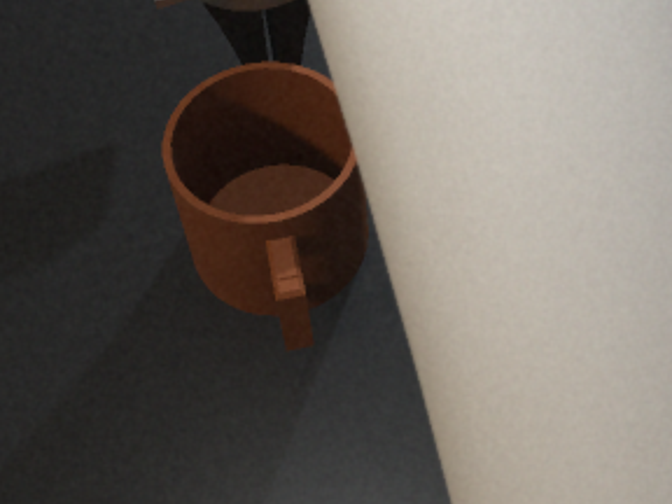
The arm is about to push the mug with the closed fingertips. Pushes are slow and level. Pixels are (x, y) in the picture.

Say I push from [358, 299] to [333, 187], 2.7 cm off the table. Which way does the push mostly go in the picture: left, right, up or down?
up

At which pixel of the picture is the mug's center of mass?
[275, 209]

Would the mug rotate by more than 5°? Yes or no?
Yes
